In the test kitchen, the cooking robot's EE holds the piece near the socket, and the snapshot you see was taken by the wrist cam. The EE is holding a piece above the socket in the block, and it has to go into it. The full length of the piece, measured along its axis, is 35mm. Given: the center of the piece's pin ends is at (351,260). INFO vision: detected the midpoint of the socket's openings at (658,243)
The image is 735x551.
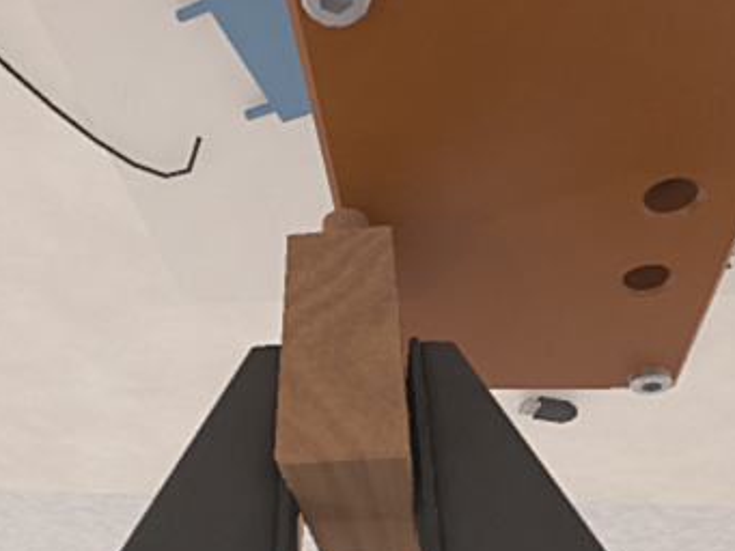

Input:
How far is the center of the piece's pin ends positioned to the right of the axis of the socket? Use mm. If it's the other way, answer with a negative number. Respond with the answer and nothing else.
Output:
-40
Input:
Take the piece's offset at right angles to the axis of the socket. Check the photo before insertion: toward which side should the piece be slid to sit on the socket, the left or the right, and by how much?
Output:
The right, 40 mm
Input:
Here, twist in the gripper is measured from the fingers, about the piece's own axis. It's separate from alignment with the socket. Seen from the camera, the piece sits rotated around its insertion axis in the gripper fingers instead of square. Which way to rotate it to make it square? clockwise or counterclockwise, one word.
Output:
clockwise
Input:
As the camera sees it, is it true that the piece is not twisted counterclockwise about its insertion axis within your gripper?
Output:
No
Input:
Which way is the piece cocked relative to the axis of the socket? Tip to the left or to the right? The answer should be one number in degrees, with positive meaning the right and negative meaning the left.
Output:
-5
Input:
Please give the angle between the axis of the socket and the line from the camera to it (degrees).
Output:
52
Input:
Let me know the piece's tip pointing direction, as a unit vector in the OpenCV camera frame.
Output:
[-0.01, -0.75, 0.67]
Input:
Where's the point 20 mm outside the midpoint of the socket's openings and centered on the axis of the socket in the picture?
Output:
(701,382)
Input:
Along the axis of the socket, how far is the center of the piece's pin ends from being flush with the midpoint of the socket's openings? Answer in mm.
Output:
1 mm
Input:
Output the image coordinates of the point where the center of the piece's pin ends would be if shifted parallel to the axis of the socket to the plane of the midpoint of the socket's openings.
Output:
(352,252)
